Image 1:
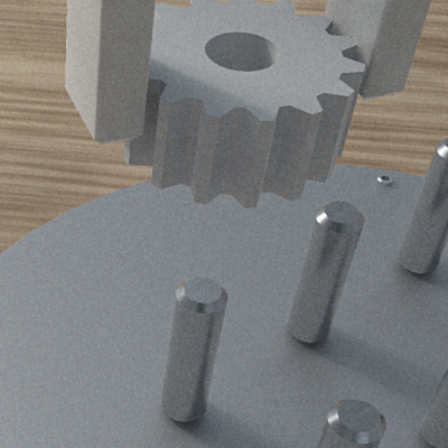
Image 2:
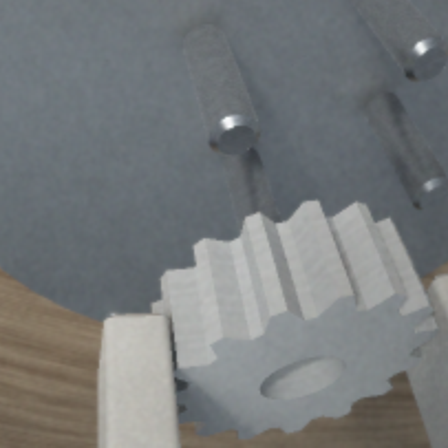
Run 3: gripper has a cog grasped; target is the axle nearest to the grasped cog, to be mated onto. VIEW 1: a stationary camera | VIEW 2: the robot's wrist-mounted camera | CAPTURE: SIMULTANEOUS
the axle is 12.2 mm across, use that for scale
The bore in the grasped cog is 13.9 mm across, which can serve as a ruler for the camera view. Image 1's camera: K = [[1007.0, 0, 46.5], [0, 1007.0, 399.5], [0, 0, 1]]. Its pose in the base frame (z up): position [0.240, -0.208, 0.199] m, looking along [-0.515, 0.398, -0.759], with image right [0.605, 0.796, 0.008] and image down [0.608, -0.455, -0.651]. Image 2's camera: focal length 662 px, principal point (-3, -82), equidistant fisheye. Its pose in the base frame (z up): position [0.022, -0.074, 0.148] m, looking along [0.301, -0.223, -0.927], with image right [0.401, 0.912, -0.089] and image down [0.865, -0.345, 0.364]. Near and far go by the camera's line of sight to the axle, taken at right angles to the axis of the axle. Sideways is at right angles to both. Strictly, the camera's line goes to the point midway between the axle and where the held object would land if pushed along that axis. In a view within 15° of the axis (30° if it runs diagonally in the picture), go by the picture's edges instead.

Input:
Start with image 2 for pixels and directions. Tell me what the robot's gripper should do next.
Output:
It's lined up and straight, so guide it straight on.
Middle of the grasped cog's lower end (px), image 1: (227, 136)
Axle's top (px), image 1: (202, 290)
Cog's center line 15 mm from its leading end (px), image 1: (238, 70)
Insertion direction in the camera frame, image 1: [-0.01, 0.65, 0.76]
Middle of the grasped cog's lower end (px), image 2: (279, 289)
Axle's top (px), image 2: (236, 140)
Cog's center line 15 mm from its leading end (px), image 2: (297, 359)
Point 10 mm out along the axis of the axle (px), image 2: (245, 170)
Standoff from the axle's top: 42.0 mm
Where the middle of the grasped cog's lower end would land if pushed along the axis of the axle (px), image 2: (235, 139)
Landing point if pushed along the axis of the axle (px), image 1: (201, 289)
